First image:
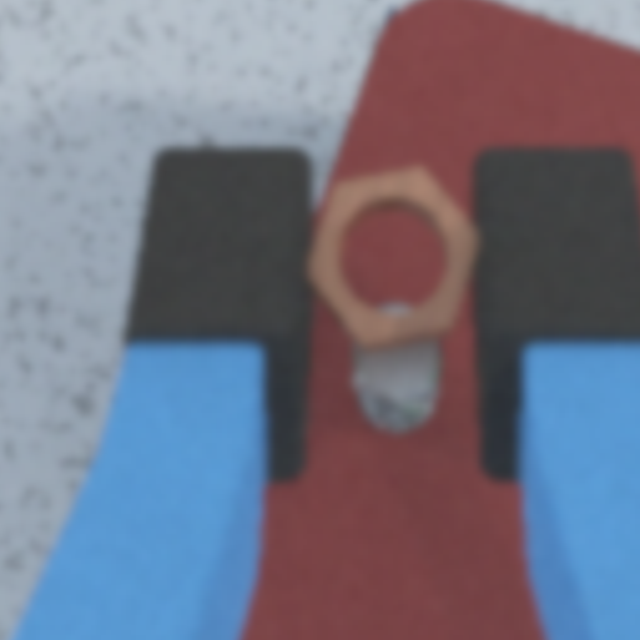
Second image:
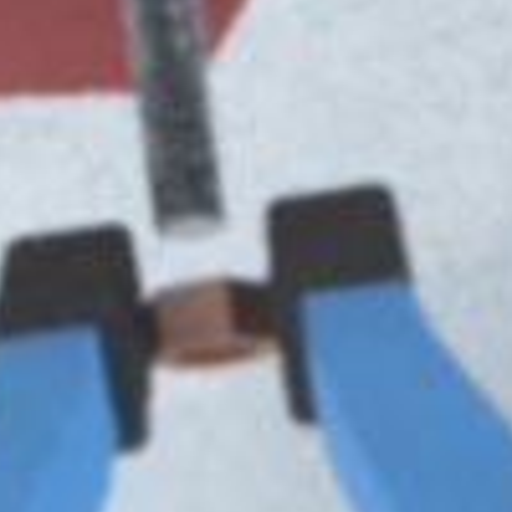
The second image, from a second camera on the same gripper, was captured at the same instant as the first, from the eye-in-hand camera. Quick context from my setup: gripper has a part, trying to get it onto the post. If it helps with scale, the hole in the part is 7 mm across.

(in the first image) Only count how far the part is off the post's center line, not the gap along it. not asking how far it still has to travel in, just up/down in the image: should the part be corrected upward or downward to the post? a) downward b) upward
a

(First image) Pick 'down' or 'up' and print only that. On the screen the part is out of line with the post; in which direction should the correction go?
down

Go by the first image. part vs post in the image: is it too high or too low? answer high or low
high
